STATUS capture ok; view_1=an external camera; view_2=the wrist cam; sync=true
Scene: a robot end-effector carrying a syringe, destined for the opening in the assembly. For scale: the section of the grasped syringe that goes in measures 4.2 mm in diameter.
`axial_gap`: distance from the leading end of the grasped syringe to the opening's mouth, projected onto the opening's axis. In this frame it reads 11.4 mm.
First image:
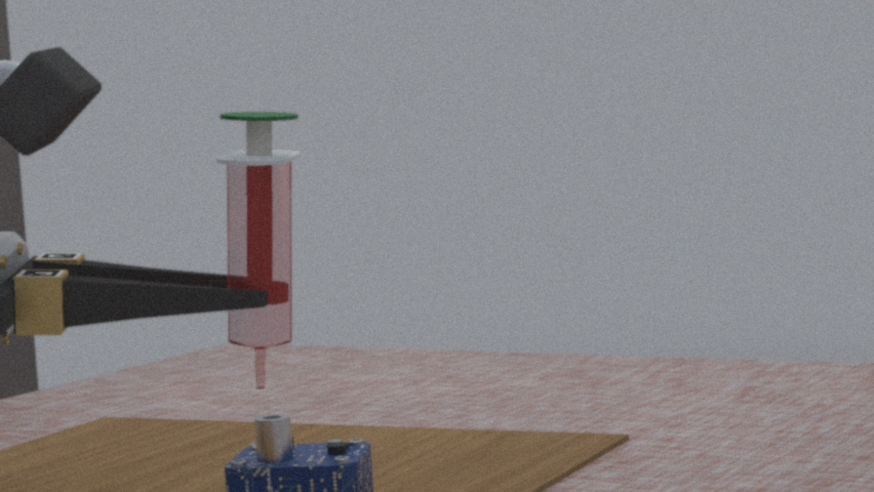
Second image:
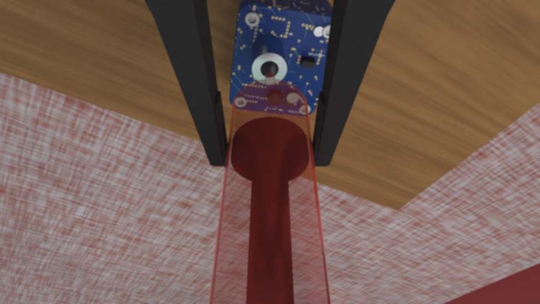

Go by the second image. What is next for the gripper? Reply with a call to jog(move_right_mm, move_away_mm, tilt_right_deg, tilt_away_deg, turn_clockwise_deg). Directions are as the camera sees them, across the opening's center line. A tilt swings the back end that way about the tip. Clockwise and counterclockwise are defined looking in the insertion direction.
jog(0.1, 3.6, 3, -4, 0)
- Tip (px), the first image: x=260, y=388
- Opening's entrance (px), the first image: x=272, y=417
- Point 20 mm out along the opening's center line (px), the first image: x=268, y=364
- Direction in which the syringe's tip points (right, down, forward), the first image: [-0.01, 0.99, 0.14]
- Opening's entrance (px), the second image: x=269, y=69
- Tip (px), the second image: x=270, y=76
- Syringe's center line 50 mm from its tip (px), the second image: x=270, y=193
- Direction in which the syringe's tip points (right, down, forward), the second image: [0.00, -0.74, 0.67]
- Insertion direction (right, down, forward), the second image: [-0.05, -0.69, 0.72]
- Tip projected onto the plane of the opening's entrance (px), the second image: x=268, y=60
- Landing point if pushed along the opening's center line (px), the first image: x=262, y=418
